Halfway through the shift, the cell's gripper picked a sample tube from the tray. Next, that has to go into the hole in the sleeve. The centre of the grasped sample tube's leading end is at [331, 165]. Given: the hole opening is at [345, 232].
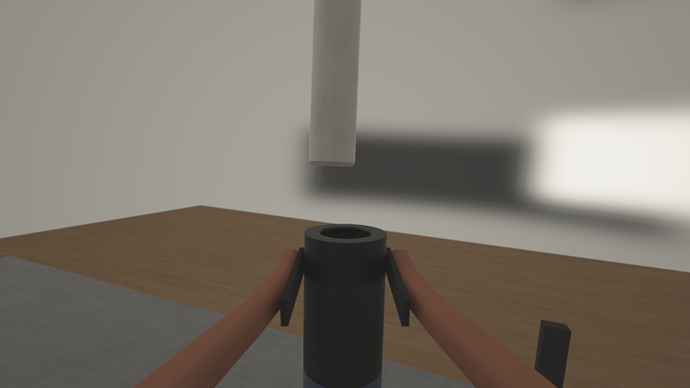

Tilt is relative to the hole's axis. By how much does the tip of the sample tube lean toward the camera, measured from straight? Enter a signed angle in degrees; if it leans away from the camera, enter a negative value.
3°

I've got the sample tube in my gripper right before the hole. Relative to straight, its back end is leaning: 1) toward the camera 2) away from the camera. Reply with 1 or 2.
2

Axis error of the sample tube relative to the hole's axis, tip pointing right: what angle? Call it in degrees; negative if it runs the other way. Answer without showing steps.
-1

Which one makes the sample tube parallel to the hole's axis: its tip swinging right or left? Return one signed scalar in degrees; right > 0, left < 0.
1

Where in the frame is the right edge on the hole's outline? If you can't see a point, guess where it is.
[370, 232]

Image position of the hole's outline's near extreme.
[346, 238]

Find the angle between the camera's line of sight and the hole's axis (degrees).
77 degrees

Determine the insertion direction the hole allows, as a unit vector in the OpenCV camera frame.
[-0.02, 0.99, 0.11]

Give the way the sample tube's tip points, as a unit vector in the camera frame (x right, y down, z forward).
[-0.04, 1.00, 0.05]

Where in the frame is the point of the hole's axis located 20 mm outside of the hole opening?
[346, 176]

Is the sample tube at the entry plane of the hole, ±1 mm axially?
No

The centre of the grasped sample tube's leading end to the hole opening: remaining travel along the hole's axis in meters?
0.0240 m

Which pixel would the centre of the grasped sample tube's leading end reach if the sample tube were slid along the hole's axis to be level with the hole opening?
[330, 231]

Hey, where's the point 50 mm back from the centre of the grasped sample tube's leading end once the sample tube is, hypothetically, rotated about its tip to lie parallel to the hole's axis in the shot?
[334, 16]

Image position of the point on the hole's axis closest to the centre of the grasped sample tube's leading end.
[347, 165]

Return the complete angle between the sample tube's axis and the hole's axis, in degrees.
3 degrees

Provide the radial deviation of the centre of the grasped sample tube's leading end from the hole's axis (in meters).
0.0054 m
